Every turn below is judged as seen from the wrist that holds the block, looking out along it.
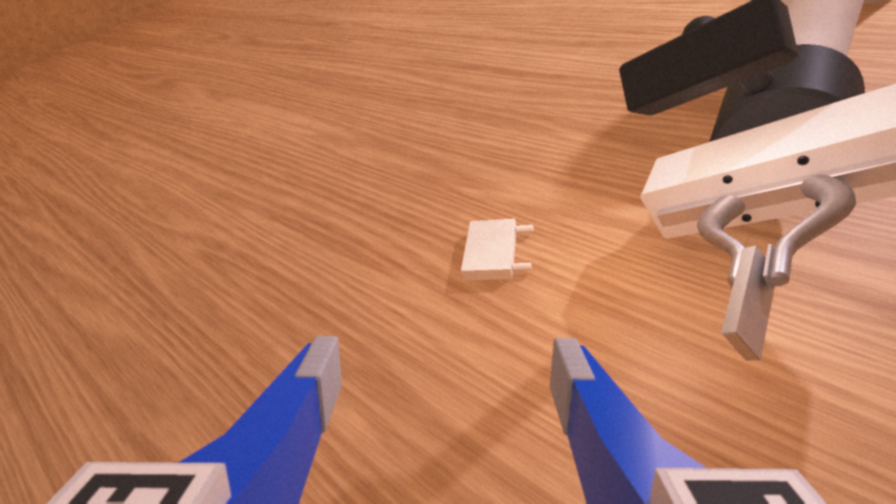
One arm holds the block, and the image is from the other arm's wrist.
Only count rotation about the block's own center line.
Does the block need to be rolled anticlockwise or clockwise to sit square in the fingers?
anticlockwise

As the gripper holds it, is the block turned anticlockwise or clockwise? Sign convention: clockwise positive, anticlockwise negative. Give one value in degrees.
9
